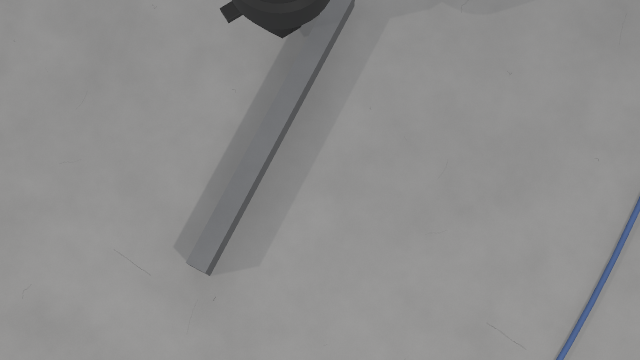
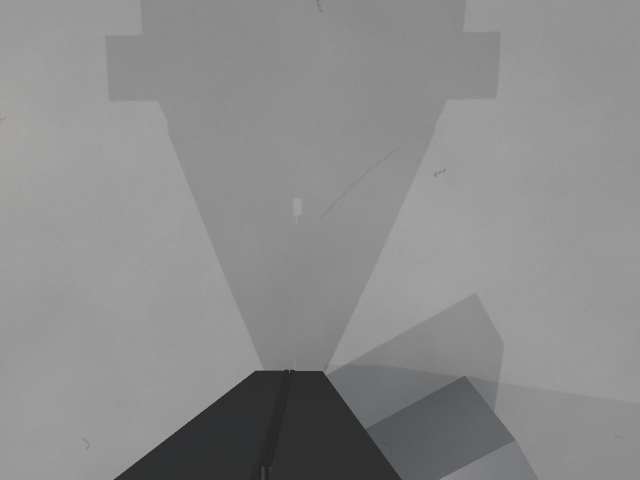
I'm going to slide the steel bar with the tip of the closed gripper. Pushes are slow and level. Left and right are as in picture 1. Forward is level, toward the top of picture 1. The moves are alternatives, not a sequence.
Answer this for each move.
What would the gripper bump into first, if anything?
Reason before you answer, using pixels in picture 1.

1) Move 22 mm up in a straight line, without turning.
Path of the gripper's tip: (285, 25) to (284, 15)
Height above the table: 11 mm to 33 mm
Nothing is in the way.
Answer: Nothing

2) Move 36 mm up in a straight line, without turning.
Path of the gripper's tip: (285, 25) to (284, 8)
Height above the table: 11 mm to 48 mm
Nothing is in the way.
Answer: Nothing

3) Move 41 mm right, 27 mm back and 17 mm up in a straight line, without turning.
Path of the gripper's tip: (285, 25) to (337, 50)
Height above the table: 11 mm to 28 mm
After 10 mm, a finger hits the steel bar at (315, 24).
Answer: The steel bar

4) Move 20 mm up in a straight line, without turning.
Path of the gripper's tip: (285, 25) to (285, 16)
Height above the table: 11 mm to 32 mm
Nothing is in the way.
Answer: Nothing
